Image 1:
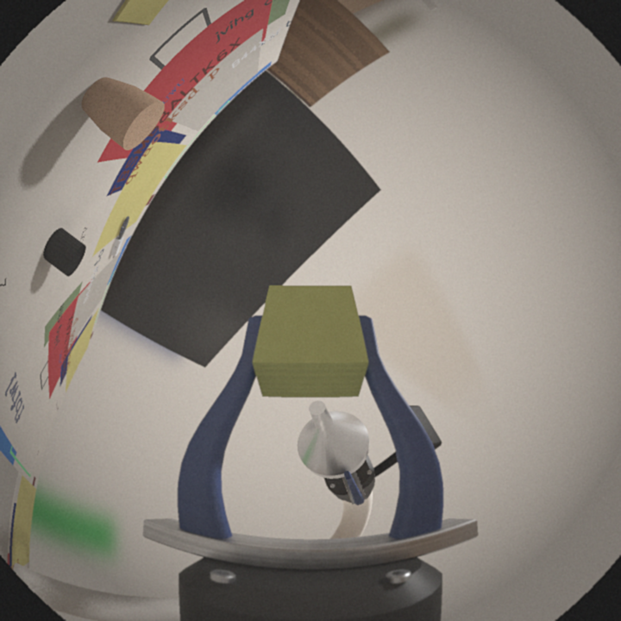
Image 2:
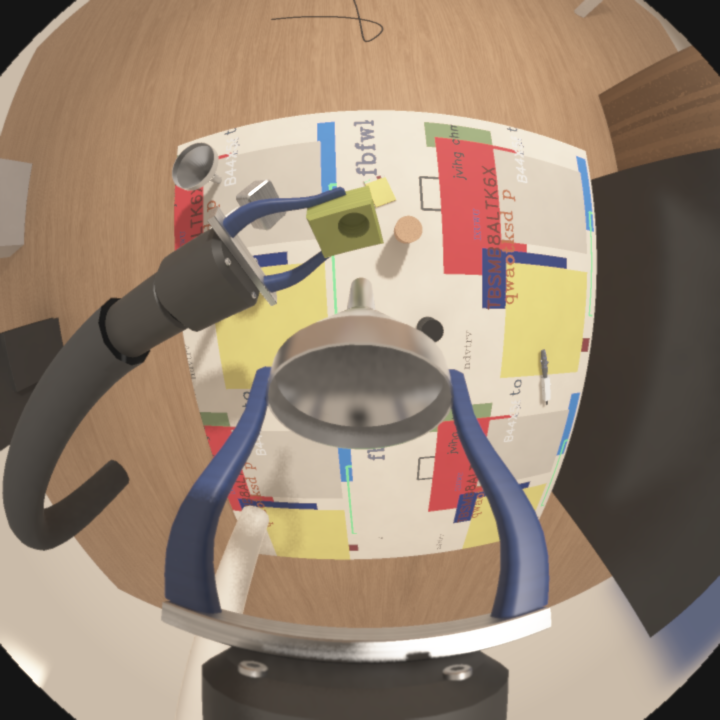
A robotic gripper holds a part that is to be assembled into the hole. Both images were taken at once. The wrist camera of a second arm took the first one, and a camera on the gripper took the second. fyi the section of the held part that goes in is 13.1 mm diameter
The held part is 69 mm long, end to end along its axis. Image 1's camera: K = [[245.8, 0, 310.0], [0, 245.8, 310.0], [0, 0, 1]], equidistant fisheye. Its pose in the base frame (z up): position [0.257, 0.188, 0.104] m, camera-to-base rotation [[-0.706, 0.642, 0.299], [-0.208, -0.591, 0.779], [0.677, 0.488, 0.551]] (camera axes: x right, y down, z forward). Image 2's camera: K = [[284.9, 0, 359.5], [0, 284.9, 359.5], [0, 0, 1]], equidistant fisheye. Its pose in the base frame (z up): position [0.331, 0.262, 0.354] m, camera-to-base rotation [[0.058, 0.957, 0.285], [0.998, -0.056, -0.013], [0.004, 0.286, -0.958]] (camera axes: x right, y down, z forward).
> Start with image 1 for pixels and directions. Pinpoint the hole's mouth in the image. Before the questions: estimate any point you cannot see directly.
(317, 348)
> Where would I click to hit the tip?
(317, 407)
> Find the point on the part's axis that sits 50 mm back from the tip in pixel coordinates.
(330, 437)
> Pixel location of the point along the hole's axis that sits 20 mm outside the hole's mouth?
(316, 374)
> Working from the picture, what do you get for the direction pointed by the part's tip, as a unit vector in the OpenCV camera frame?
[-0.23, -0.77, -0.59]
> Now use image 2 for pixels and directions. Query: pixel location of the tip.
(361, 286)
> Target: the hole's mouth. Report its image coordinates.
(353, 225)
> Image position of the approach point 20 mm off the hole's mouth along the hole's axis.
(356, 244)
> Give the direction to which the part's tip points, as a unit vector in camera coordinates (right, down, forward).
[0.01, -0.74, 0.68]
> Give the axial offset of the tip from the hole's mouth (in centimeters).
5.62 cm
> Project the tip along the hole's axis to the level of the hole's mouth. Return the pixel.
(353, 224)
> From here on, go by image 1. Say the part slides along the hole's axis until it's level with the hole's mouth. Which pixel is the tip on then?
(319, 347)
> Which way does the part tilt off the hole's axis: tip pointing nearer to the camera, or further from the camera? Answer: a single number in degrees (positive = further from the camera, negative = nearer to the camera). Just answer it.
1
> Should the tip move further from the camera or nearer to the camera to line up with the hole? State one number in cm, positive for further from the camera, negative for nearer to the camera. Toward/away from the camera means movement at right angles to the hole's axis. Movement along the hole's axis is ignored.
-0.03
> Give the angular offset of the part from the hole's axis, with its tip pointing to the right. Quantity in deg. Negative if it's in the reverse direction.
-13
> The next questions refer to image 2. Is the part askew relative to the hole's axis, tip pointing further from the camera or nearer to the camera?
Further
